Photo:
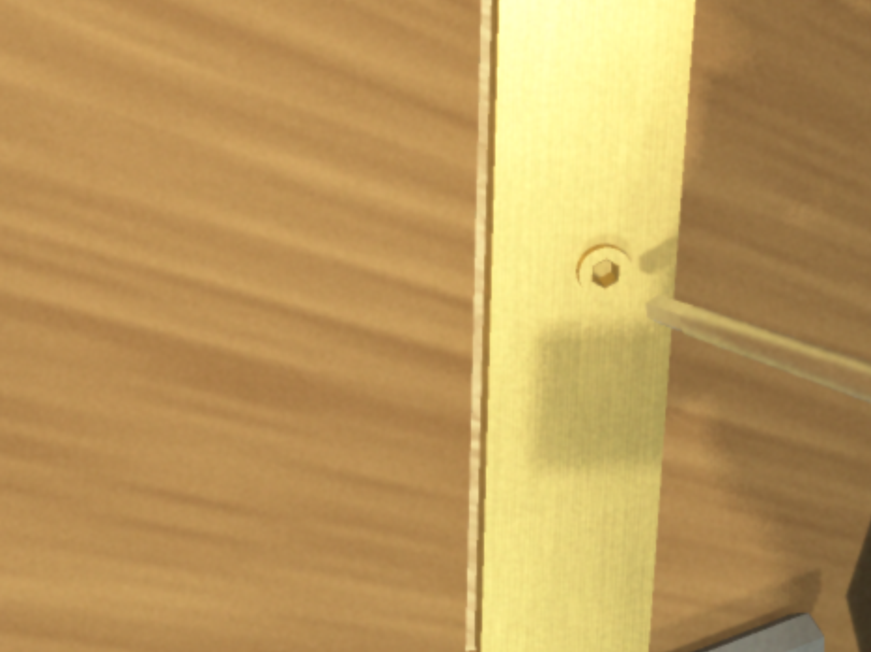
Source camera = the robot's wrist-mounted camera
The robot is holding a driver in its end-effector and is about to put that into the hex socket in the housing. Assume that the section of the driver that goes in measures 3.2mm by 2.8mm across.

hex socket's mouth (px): [605, 273]
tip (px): [657, 308]
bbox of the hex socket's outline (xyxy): [593, 260, 618, 286]
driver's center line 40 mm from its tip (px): [841, 371]
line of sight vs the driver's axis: 23.8°
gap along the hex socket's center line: 16.0 mm
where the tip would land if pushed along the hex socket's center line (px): [625, 267]
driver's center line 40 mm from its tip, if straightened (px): [772, 456]

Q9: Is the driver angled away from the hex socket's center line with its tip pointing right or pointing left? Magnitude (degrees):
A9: left, 8.1°

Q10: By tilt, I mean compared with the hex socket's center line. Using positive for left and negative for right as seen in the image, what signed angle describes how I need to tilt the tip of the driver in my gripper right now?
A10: -8.1°

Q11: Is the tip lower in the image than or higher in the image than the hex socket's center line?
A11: higher

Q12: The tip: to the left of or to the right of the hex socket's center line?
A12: right

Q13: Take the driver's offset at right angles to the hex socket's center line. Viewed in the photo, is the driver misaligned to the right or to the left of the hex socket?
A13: Right

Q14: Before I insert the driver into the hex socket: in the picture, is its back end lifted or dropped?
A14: Lifted

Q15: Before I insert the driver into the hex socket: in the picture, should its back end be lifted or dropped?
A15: Dropped
